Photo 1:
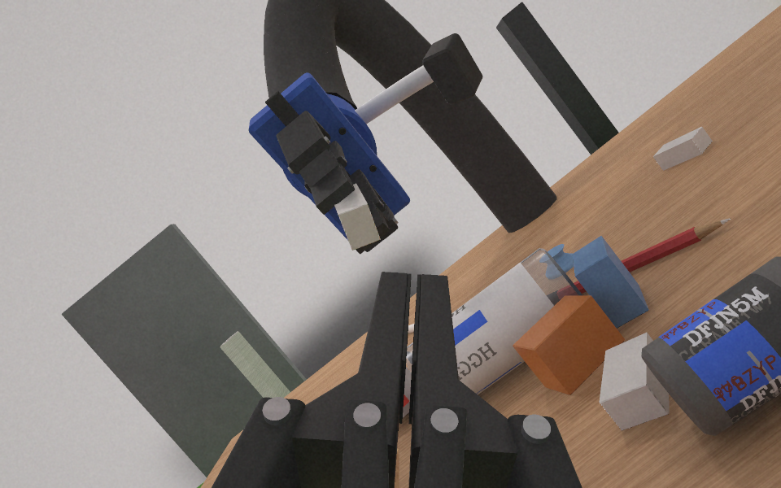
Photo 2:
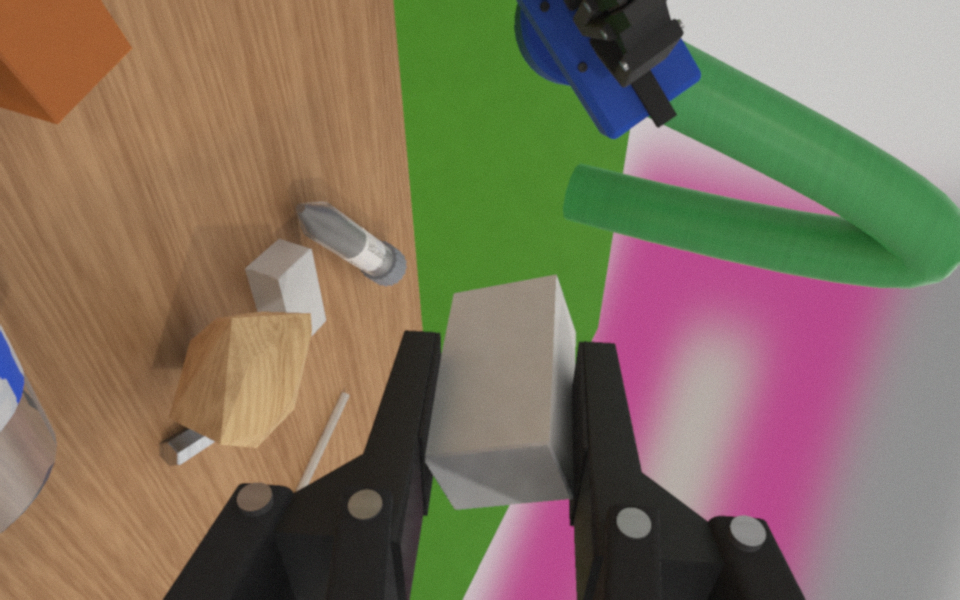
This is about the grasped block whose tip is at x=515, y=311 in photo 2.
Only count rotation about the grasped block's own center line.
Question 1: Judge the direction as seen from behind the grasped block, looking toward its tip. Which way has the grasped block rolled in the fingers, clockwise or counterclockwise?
counterclockwise
